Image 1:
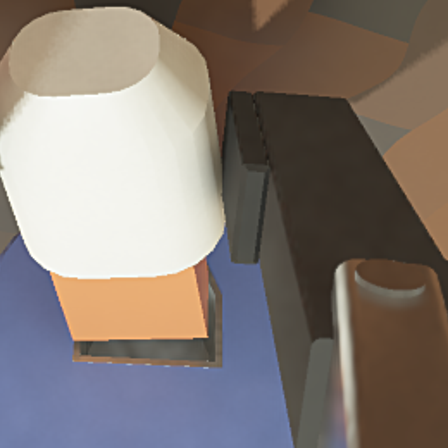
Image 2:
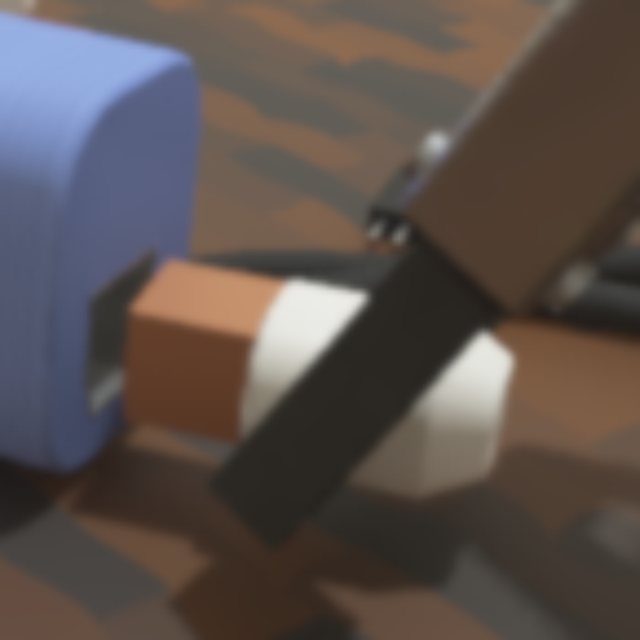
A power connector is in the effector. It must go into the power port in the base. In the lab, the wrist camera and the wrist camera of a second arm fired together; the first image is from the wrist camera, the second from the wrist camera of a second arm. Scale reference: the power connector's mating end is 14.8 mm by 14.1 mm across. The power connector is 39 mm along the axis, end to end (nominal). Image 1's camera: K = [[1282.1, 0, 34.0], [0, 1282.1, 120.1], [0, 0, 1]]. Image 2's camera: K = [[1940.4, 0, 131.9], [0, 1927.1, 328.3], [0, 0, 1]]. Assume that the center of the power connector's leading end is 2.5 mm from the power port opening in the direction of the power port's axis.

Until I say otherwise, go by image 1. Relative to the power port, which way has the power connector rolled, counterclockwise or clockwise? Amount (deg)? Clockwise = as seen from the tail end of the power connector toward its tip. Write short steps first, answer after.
Across its tip, its midline runs from (78, 288) to (208, 284)
Matched to the power port, that would run from (78, 288) to (208, 283)
So it's rolled about 1° clockwise
Answer: clockwise, 1 degree

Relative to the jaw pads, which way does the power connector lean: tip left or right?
right

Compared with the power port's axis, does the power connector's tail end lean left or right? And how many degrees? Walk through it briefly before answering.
Tip at (142, 286)
30 mm back along its center line: (99, 112)
If it were straight, that would be at (143, 112)
The difference has a component of 44.6 px left
At about 10.48 px/mm, that's 44.6 / 10.48 = 4.3 mm
Its tail end leans asin(4.3 / 30) = 8° that way, so its tip points right
Answer: left, 8 degrees

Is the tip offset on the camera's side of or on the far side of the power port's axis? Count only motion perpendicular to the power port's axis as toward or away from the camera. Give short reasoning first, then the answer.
Image 1: tip at (142, 286), power port at (149, 303)
Image 2: tip at (142, 343), power port at (119, 334)
Let g be the gap along the axis, d the offset away from image 1's camera, and s the offset to the right in image 1
s ≈ -0.7 mm
In image 1 it looks 2.0 mm out along the axis: 0.54 g + 0.84 d = 2.0
In image 2 it looks 2.7 mm out along the axis: 0.93 g + 0.18 d - 0.32 s = 2.7
Solving: g = 2.5 mm, d = 0.8 mm
Answer: far side
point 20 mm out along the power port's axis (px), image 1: (150, 197)
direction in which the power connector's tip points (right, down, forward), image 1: [0.20, 0.65, 0.73]
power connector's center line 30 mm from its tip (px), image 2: (416, 399)
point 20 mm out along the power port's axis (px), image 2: (291, 382)
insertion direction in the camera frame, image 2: [-0.90, -0.25, 0.36]
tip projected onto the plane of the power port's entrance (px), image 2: (121, 337)
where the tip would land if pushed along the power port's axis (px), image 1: (142, 298)

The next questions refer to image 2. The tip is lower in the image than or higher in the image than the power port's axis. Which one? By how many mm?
lower, 0.3 mm
